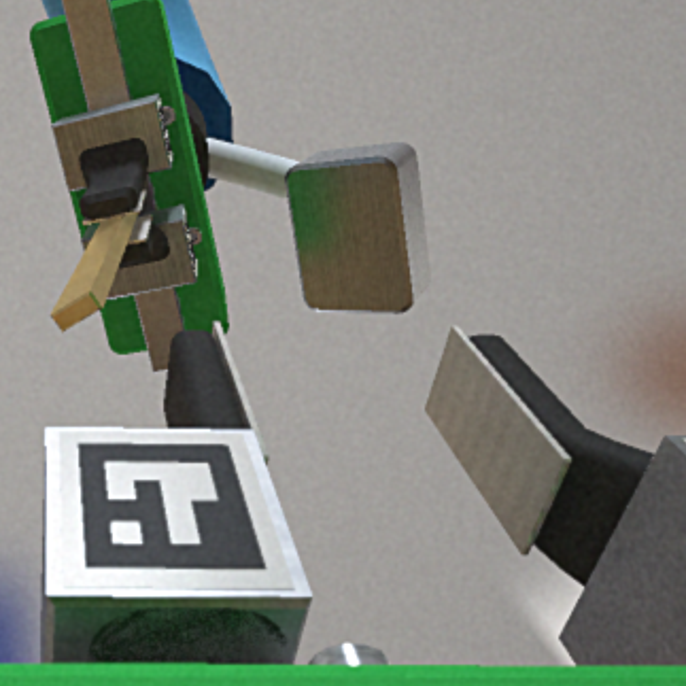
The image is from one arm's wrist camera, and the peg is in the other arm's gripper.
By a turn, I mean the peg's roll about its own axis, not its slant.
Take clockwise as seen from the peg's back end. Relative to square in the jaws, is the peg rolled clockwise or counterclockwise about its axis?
Clockwise
